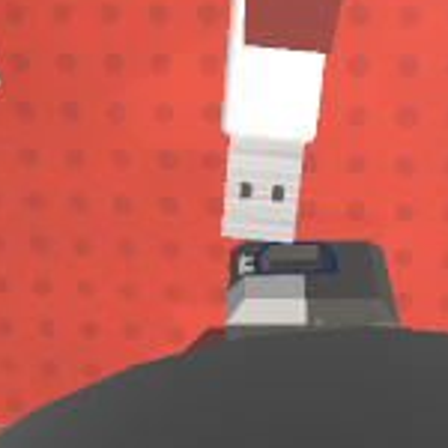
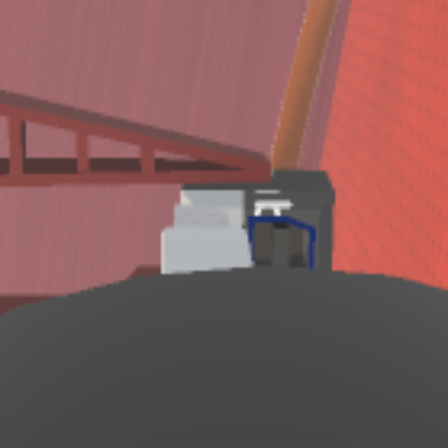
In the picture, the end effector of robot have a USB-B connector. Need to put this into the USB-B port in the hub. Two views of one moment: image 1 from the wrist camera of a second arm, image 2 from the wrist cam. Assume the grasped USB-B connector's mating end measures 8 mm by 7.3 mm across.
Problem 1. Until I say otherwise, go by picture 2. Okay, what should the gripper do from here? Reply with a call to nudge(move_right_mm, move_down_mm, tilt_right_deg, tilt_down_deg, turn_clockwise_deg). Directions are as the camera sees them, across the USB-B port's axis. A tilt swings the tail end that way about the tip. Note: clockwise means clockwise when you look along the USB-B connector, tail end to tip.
nudge(11.2, 4.7, -3, -6, 0)
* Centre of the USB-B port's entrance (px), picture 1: (295, 257)
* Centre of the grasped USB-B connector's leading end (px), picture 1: (257, 230)
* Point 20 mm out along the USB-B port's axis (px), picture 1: (296, 101)
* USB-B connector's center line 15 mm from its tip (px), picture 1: (270, 100)
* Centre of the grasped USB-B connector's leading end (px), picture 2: (201, 232)
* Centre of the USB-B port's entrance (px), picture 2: (280, 251)
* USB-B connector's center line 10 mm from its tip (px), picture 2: (203, 257)
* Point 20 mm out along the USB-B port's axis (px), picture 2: (287, 289)
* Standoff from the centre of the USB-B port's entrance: 8.3 mm
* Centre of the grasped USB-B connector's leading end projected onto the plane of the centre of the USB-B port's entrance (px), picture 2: (202, 219)
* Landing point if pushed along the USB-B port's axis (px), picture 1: (257, 295)
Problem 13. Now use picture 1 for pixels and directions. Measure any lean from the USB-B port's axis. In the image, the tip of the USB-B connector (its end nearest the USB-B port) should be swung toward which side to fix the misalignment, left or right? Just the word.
right
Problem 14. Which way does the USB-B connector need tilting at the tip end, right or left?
Right
